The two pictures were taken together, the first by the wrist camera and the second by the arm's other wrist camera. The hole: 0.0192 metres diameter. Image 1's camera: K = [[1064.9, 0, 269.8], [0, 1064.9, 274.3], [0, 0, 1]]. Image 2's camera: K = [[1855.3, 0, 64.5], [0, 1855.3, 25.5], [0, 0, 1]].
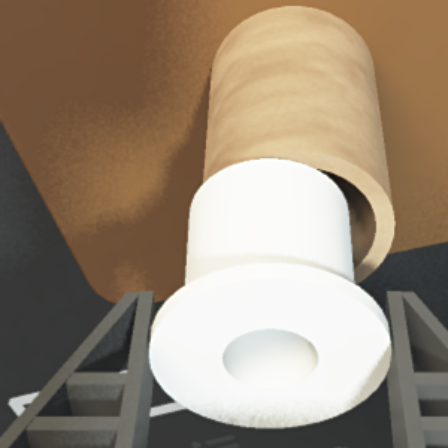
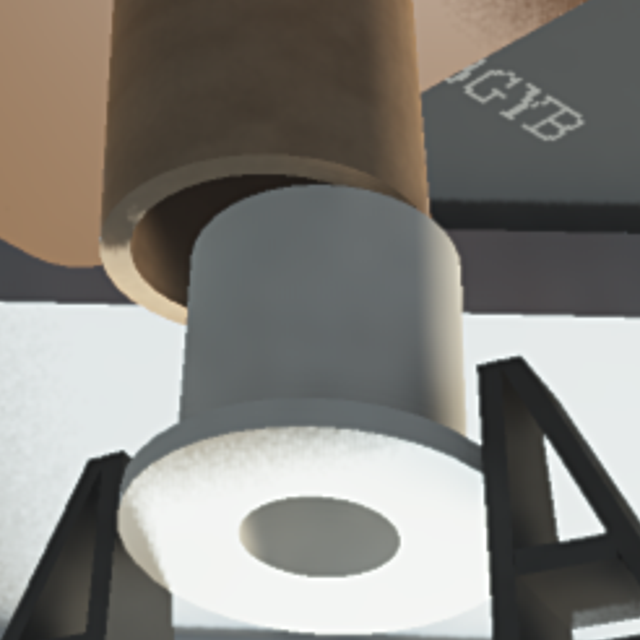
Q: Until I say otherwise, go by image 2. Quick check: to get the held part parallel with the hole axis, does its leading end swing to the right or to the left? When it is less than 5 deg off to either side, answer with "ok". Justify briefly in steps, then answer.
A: Leading end at (324, 270)
20 mm back along its center line: (319, 522)
If it were straight, that would be at (333, 534)
The difference has a component of 14.6 px to the left
At about 15.81 px/mm, that's 14.6 / 15.81 = 0.9 mm
Its rear end leans asin(0.9 / 20) = 3° that way, so its leading end points to the right
Answer: ok

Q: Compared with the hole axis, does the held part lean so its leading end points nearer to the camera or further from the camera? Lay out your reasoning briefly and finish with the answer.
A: If it were straight, the held part would be seen about 57° from end-on
It's seen about 53° from end-on
Its rear end leans 57 - 53 = 4° nearer to the camera, so its leading end points further from the camera
Answer: further

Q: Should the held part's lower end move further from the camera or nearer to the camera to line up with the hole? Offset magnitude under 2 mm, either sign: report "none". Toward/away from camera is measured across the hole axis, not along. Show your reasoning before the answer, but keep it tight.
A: Image 2: leading end at (324, 270), hole at (264, 252)
Image 1: leading end at (269, 219), hole at (297, 230)
Let g be the gap along the axis, d the offset away from image 2's camera, and s the offset to the right in image 2
s ≈ 4.2 mm
In image 2 it looks 1.3 mm out along the axis: 0.84 g + 0.55 d - 0.01 s = 1.3
In image 1 it looks -1.5 mm out along the axis: 0.64 g - 0.67 d - 0.37 s = -1.5
Solving: g = 1.0 mm, d = 0.9 mm
Answer: none

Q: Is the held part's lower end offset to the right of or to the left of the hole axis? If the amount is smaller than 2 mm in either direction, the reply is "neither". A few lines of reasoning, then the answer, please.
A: Leading end at (324, 270), hole at (264, 252)
Gap along the axis ≈ 1.0 mm
Pushed straight in, it lands at (324, 258)
Its miss has a component of 59.6 px to the right
Scale that way ≈ 14.12 px/mm
Offset = 59.6 / 14.12 = 4.2 mm
Answer: right
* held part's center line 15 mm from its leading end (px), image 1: (270, 315)
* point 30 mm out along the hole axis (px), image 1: (302, 423)
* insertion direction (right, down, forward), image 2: [0.06, -0.76, 0.64]
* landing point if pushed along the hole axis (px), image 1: (269, 213)
